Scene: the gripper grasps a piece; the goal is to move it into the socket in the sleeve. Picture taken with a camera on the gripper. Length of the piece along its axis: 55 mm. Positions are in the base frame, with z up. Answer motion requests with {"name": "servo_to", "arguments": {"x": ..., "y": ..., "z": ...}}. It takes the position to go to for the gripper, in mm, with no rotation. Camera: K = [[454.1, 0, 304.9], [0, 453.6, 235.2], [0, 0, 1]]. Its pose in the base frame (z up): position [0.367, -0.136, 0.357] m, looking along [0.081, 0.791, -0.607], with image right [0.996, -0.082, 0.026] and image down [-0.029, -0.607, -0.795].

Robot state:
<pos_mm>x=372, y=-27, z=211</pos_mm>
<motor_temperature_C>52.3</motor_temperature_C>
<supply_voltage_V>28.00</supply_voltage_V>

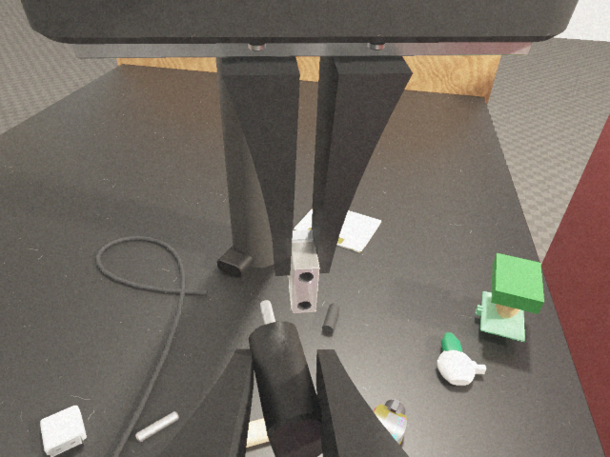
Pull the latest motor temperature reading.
52.3 C
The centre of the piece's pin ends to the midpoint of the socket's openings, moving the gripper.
{"name": "servo_to", "arguments": {"x": 388, "y": -20, "z": 218}}
